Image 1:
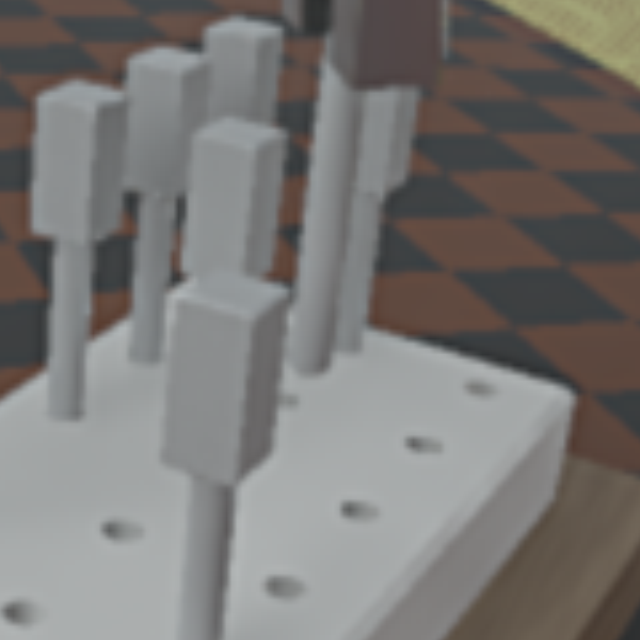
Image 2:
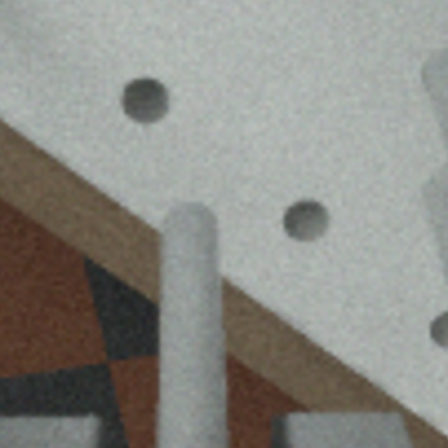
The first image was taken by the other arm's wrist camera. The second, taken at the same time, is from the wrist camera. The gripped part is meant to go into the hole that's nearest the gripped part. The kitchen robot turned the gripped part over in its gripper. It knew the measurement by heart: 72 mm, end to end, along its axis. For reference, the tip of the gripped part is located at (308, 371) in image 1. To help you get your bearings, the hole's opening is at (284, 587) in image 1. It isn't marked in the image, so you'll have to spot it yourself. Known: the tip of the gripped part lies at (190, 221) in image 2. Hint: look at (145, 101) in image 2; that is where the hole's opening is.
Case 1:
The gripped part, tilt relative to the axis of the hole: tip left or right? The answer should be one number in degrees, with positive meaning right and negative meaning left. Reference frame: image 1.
0

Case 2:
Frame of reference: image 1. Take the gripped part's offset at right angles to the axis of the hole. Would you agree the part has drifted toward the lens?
No
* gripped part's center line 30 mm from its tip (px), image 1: (336, 149)
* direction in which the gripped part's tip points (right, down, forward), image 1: [-0.11, 0.83, 0.55]
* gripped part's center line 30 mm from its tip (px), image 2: (192, 376)
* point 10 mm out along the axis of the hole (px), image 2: (143, 134)
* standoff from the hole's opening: 29 mm
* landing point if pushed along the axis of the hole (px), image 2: (191, 110)
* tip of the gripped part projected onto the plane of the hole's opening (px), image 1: (284, 565)
